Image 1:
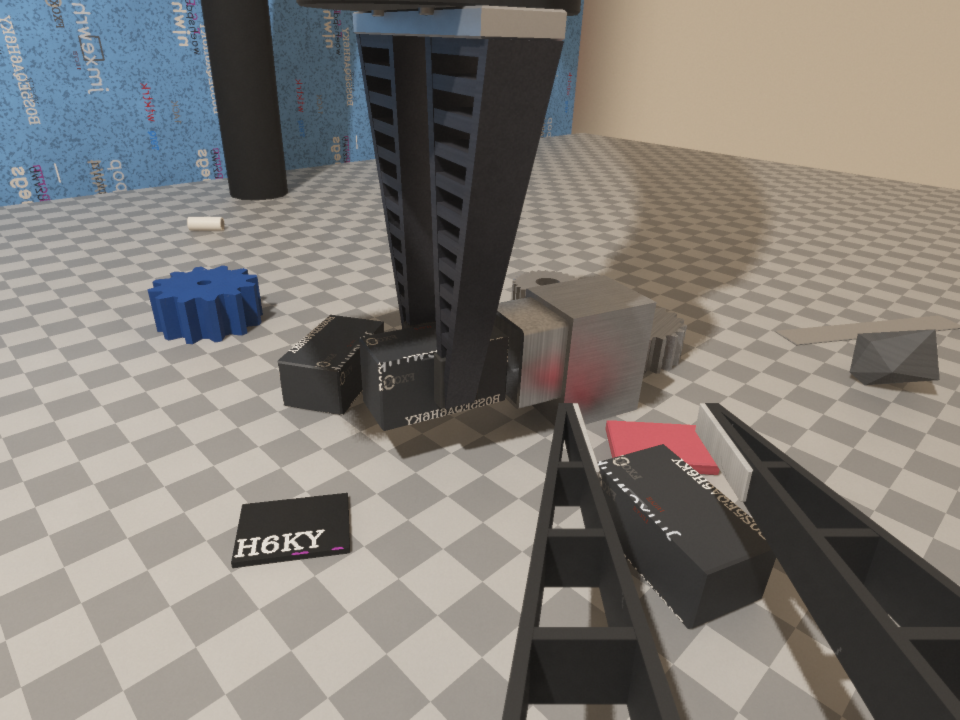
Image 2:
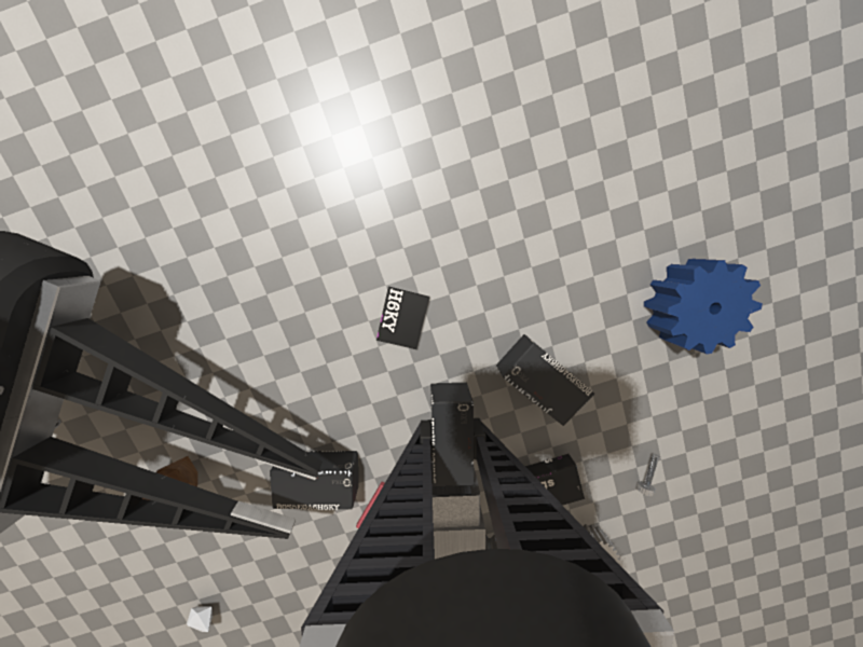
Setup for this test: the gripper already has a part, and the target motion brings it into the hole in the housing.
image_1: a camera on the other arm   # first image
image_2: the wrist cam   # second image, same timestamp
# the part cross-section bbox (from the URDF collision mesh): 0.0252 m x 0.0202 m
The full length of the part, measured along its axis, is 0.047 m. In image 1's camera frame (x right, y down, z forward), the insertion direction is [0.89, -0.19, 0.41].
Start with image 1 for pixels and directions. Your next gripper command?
It's lined up and straight, so slide it straight in.
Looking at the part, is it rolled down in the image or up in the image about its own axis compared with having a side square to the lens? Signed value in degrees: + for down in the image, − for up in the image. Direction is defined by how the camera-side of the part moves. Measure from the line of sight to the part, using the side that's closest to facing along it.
+31
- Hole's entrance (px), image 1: (502, 356)
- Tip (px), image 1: (494, 356)
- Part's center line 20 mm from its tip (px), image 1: (443, 367)
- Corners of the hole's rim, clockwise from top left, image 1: (489, 308), (521, 333), (516, 404), (486, 375)
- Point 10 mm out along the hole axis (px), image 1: (478, 361)
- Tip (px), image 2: (451, 471)
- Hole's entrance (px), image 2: (452, 476)
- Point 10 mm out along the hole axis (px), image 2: (451, 460)
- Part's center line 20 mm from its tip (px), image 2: (451, 438)
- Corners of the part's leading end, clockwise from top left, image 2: (433, 459), (466, 457), (472, 485), (435, 486)
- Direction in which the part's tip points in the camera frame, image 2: [0.03, 0.98, 0.22]
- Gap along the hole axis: 3.6 mm
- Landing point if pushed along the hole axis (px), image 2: (451, 477)
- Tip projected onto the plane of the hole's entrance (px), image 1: (502, 354)
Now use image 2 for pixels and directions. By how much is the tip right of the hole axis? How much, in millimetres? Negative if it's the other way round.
0.0
